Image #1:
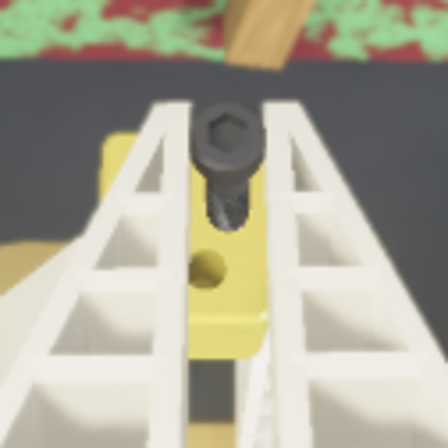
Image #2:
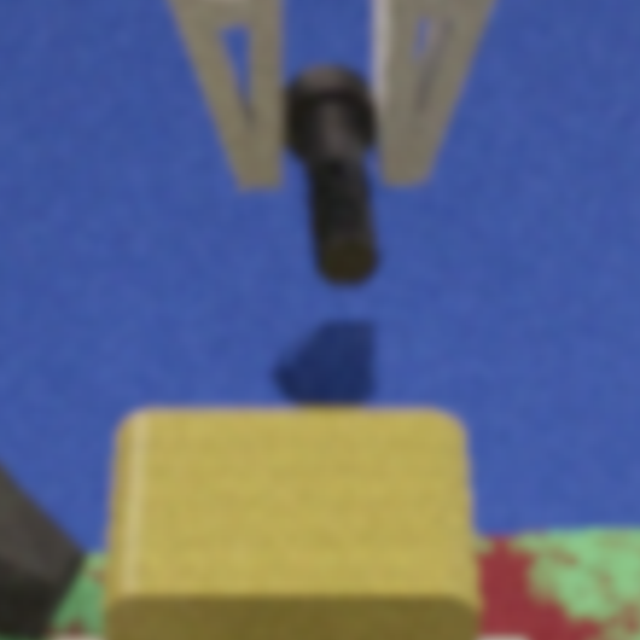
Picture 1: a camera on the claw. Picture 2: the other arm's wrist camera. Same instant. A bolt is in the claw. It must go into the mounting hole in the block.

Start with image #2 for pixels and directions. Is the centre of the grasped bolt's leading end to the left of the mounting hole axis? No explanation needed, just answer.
No
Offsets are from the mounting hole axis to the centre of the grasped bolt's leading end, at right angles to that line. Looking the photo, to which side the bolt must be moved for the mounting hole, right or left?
Left
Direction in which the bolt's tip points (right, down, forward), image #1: [-0.01, 0.52, 0.86]
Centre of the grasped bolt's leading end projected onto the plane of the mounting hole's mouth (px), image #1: (218, 276)
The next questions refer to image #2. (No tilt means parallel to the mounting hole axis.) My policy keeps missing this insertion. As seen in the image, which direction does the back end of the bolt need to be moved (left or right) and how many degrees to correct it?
Right, 3 degrees
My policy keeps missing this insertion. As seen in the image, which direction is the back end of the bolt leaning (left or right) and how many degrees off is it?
Left, 3 degrees
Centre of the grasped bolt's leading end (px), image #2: (347, 263)
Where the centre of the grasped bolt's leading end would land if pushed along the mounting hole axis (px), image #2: (353, 468)
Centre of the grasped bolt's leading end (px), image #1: (227, 212)
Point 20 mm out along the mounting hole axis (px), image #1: (212, 208)
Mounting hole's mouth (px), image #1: (205, 269)
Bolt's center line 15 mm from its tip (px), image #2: (331, 143)
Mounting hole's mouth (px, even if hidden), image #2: (328, 478)
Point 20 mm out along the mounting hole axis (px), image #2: (324, 286)
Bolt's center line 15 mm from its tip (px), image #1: (227, 156)
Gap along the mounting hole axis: 21.3 mm
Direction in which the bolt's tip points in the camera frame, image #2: [0.06, 0.70, -0.71]
